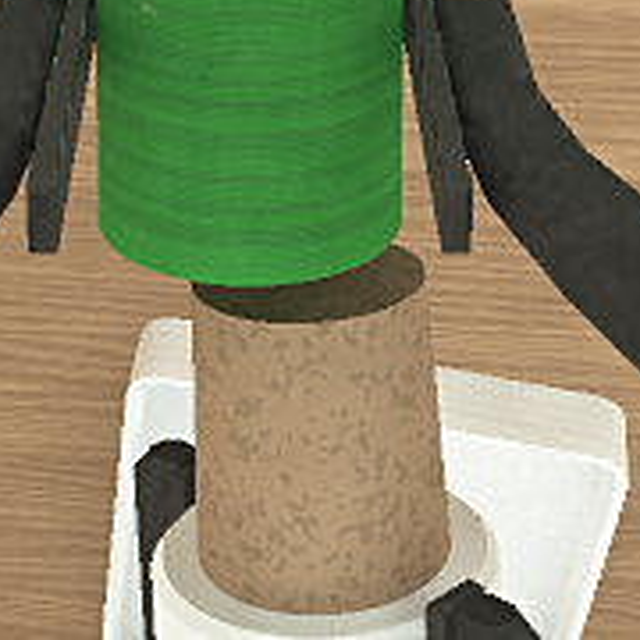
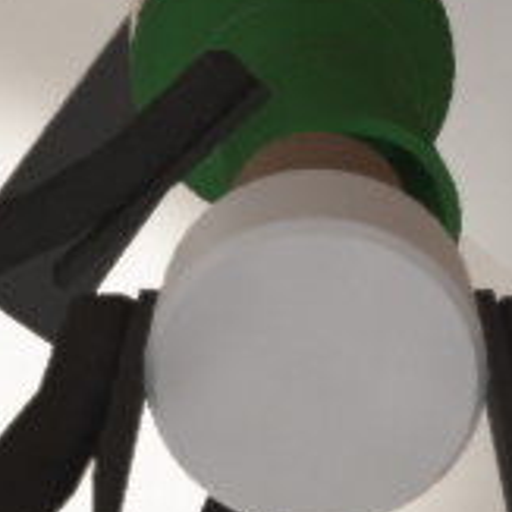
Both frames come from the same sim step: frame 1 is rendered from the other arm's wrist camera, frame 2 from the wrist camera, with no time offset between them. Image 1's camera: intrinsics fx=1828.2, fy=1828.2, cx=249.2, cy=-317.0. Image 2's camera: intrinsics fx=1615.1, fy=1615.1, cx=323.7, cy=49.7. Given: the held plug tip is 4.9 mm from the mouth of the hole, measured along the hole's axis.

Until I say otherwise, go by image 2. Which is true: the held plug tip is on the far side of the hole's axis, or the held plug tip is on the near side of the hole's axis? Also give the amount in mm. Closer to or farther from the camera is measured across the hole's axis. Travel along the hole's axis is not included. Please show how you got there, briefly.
Image 2: tip at (316, 219), hole at (348, 226)
Image 1: tip at (308, 275), hole at (249, 214)
Let g be the gap along the axis, d the offset away from image 2's camera, and s the offset to the right in image 2
s ≈ -3.0 mm
In image 2 it looks -1.8 mm out along the axis: 0.39 g + 0.92 d + 0.02 s = -1.8
In image 1 it looks 4.9 mm out along the axis: 0.91 g + 0.18 d - 0.38 s = 4.9
Solving: g = 4.9 mm, d = -4.0 mm
Answer: 4.0 mm to the near side
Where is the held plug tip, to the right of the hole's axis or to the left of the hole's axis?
left
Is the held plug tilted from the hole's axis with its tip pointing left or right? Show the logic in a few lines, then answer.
Tip at (316, 219)
30 mm back along its center line: (316, 348)
If it were straight, that would be at (353, 342)
The difference has a component of 37.1 px left
At about 11.32 px/mm, that's 37.1 / 11.32 = 3.3 mm
Its tail end leans asin(3.3 / 30) = 6° that way, so its tip points right
Answer: right
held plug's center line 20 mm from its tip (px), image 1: (322, 508)
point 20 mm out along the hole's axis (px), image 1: (249, 435)
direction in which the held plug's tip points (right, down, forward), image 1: [-0.06, -1.00, -0.06]
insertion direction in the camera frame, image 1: [0.00, -0.99, -0.15]
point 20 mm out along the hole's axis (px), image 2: (374, 301)
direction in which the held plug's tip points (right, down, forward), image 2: [0.00, -0.28, 0.96]
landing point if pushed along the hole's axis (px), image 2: (312, 202)
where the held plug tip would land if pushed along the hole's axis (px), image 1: (308, 219)
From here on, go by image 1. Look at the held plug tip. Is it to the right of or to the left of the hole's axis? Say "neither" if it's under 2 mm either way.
right
